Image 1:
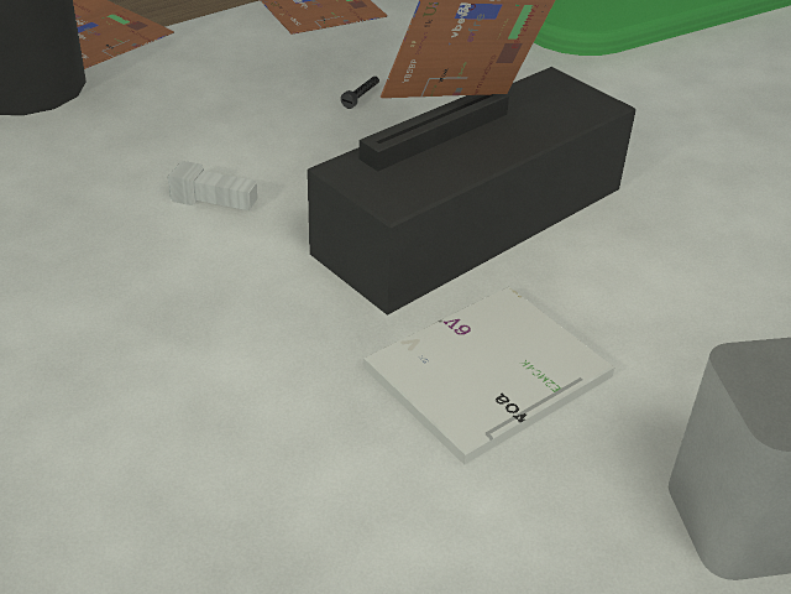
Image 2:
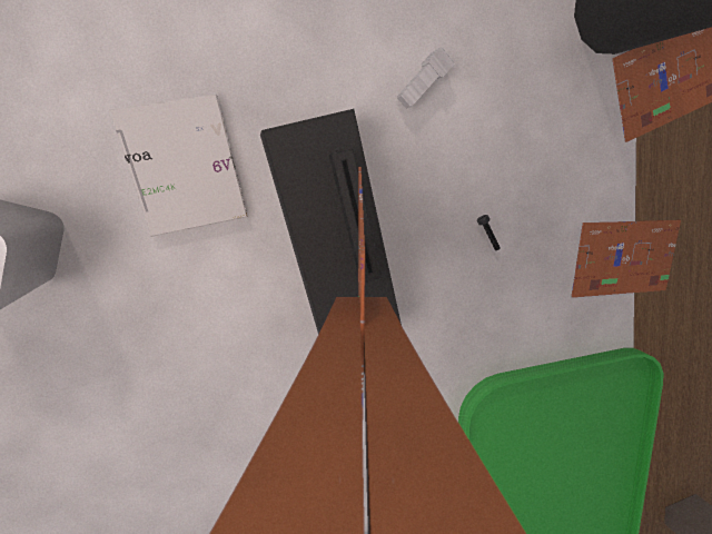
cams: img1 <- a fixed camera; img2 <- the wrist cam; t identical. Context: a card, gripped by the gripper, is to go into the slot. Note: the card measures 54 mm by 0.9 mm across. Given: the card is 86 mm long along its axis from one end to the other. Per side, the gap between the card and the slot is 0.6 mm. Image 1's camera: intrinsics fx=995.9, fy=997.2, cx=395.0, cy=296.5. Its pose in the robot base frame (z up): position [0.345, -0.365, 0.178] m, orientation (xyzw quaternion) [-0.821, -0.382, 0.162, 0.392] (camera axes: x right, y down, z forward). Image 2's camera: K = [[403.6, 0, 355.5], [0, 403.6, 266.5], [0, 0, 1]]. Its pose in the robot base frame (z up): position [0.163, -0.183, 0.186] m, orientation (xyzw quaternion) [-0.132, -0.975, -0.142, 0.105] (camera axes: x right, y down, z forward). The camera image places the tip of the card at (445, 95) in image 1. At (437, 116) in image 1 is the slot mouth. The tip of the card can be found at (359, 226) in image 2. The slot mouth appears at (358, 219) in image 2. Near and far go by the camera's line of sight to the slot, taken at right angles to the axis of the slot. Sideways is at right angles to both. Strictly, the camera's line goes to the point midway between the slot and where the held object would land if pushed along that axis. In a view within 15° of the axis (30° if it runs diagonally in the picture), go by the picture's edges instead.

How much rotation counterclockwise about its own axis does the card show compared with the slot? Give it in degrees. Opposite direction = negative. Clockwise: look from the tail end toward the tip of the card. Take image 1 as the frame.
-12
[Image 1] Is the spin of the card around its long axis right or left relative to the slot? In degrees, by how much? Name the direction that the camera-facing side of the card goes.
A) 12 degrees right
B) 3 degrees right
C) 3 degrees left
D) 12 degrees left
D
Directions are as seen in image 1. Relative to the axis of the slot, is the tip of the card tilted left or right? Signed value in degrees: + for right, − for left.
-18
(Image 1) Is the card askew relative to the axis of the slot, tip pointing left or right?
left
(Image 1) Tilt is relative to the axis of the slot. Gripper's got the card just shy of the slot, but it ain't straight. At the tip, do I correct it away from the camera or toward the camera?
Toward
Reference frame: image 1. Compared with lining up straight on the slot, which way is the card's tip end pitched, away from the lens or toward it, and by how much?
Away from the lens, 5°
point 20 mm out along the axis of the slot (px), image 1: (440, 64)
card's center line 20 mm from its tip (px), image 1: (467, 48)
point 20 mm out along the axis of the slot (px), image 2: (370, 225)
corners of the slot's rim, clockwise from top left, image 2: (342, 162), (346, 161), (372, 272), (368, 273)
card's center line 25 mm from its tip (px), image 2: (360, 249)
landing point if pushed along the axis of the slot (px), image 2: (355, 223)
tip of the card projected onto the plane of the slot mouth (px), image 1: (444, 117)
